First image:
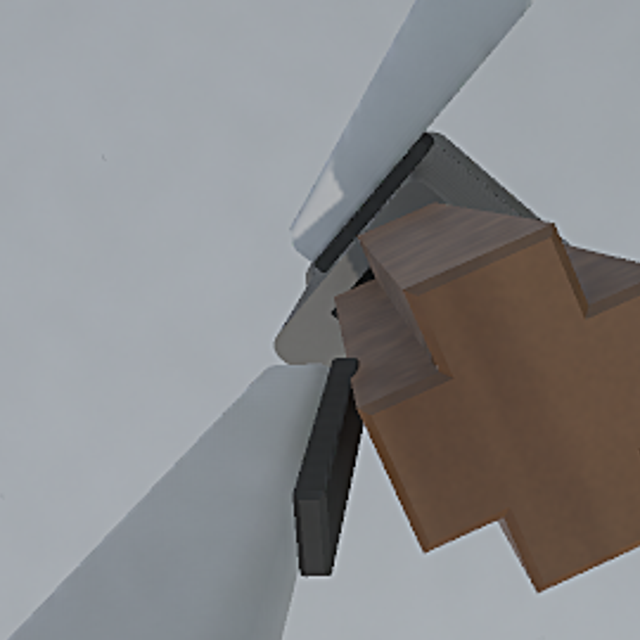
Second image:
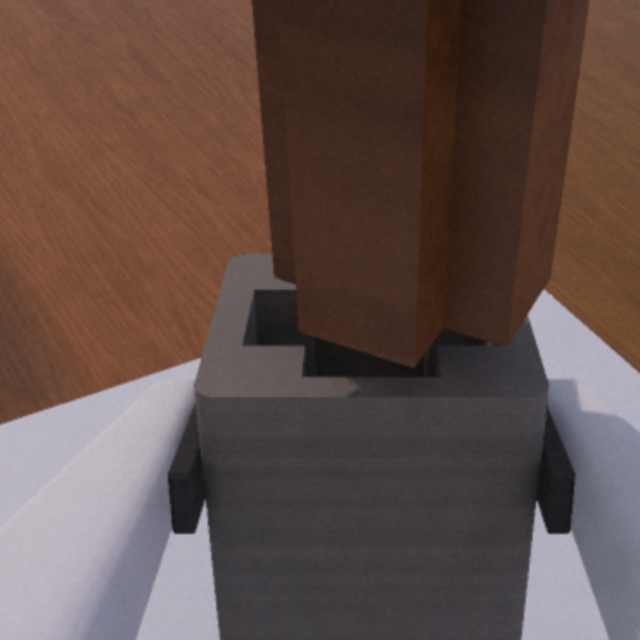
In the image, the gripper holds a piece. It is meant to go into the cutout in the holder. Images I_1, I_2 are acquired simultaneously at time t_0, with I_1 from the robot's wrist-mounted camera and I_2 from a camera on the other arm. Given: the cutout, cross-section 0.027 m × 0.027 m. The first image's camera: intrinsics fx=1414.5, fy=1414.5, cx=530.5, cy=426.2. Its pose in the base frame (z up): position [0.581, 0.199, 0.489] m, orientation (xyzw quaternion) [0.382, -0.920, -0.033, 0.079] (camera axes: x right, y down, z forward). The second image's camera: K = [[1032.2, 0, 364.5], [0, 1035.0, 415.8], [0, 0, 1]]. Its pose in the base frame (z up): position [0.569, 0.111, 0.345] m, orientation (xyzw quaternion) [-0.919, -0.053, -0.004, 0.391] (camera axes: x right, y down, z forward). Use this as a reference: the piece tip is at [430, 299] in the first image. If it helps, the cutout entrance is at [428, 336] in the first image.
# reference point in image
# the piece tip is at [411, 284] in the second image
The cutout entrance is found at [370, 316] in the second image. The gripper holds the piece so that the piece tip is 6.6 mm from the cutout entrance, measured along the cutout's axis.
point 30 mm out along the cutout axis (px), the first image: [417, 393]
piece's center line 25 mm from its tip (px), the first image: [446, 315]
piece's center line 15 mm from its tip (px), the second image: [415, 150]
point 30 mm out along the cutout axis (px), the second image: [371, 31]
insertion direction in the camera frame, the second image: [0.00, 0.85, 0.53]
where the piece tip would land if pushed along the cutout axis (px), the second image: [410, 341]
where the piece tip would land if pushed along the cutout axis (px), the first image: [432, 289]
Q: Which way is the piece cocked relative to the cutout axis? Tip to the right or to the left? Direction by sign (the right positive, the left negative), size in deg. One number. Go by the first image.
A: -8
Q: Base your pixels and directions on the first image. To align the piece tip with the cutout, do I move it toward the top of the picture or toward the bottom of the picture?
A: down
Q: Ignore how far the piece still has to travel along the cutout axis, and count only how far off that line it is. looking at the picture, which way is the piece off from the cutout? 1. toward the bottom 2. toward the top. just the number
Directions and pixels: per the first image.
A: 2
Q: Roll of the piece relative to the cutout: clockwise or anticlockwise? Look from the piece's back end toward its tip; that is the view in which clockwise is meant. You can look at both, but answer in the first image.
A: clockwise
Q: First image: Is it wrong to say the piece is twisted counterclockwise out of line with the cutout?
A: Yes
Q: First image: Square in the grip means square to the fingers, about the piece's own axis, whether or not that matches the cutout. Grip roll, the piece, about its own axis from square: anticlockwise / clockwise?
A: anticlockwise
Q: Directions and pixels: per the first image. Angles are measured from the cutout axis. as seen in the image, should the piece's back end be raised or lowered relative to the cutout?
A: it should be lowered.
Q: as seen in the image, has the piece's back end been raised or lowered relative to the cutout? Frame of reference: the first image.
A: it's been raised.
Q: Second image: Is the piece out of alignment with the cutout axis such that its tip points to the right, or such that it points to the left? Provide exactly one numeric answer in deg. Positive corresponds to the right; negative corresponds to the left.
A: 0
